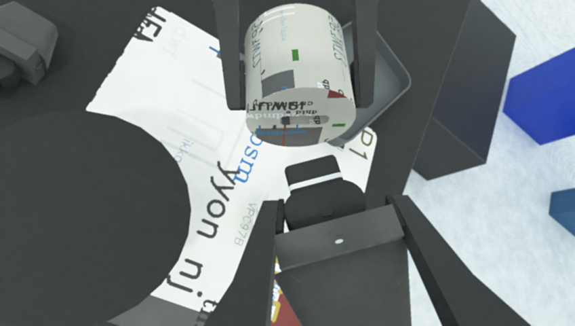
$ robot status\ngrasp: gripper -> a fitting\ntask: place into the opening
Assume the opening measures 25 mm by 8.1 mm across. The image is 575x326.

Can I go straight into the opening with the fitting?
Not yet. Swing the fitting's back end 10° left, pivoting on its tip. Roll it 8° clockwise, as seen from its back end. Move the fitting 5.7 mm to the far side. Then slide it straight in.
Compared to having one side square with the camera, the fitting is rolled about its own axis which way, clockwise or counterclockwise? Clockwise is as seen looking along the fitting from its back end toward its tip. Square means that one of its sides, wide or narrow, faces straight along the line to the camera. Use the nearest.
clockwise
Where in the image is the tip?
[309, 163]
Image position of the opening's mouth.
[304, 120]
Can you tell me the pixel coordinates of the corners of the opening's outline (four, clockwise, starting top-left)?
[280, 116], [330, 115], [327, 123], [279, 125]
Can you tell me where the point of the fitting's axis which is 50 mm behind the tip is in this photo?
[342, 272]
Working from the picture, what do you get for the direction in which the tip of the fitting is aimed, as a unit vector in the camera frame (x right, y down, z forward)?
[-0.24, -0.88, 0.42]
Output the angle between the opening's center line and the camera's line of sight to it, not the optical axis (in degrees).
58°
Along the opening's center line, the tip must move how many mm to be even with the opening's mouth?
26.9 mm
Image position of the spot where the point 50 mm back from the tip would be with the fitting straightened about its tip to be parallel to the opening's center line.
[320, 275]
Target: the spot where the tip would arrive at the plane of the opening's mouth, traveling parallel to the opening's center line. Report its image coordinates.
[304, 114]
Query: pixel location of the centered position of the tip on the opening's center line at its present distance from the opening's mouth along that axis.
[309, 168]
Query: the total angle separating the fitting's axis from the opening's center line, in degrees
10°
